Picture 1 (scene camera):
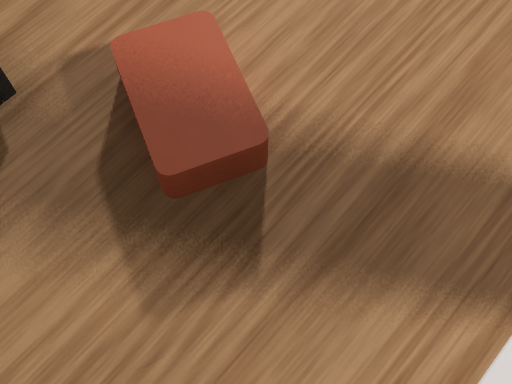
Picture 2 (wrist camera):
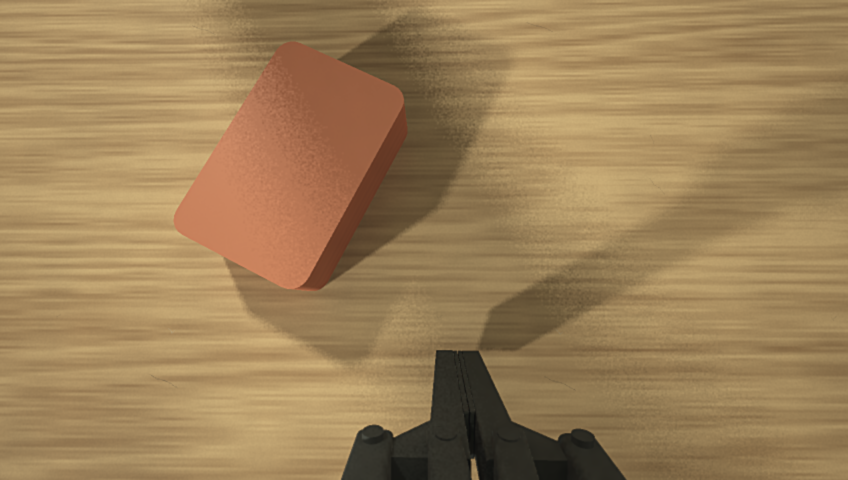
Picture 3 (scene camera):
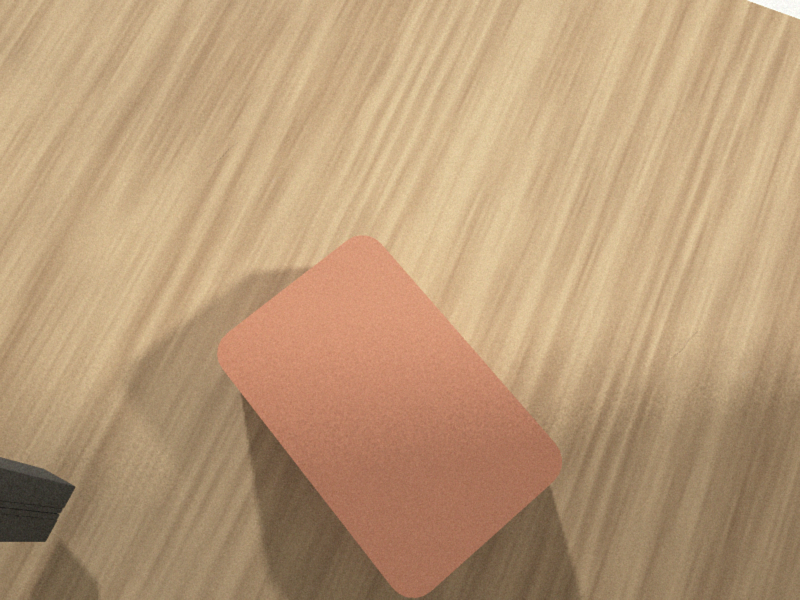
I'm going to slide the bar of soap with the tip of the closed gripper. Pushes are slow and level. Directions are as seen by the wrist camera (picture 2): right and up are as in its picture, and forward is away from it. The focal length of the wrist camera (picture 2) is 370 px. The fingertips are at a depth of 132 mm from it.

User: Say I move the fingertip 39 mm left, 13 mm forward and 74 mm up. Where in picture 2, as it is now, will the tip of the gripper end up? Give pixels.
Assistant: (353, 166)

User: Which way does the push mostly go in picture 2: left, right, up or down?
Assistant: up

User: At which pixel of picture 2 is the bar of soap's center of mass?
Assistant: (302, 169)

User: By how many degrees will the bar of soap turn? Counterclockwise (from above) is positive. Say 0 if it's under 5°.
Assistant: 22
